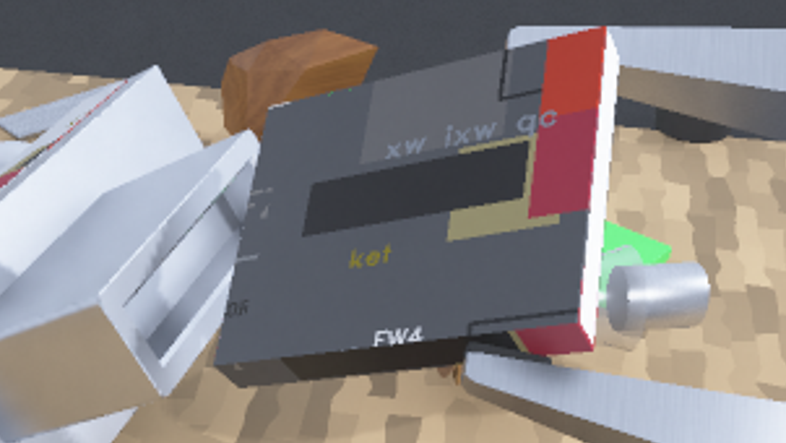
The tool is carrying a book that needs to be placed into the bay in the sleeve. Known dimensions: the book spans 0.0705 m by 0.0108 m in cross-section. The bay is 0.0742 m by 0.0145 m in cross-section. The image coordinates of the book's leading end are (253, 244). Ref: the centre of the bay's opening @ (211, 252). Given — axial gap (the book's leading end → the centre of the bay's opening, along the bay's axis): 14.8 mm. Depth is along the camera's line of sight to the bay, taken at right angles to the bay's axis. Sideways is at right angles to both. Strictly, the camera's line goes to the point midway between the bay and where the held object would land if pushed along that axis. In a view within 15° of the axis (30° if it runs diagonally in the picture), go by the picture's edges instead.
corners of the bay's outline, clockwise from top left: (253, 159), (280, 208), (162, 360), (127, 306)
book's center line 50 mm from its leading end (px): (449, 209)
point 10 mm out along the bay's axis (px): (243, 240)
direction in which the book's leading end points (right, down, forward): [-0.88, 0.03, 0.48]
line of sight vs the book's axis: 58°
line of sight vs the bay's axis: 55°
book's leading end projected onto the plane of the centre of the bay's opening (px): (205, 261)
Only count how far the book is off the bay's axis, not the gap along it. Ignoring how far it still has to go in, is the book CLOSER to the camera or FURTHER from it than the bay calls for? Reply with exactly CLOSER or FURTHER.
CLOSER
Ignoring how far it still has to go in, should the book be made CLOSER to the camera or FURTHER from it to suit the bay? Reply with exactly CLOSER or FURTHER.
FURTHER
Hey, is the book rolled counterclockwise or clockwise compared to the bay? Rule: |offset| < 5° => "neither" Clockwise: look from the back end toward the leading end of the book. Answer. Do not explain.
counterclockwise
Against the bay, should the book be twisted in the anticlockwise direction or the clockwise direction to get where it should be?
clockwise
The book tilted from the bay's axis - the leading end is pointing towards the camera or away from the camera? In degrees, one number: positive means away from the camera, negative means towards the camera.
-1
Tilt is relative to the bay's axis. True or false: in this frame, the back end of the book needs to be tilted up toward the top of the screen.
True
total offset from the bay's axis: 4.3 mm
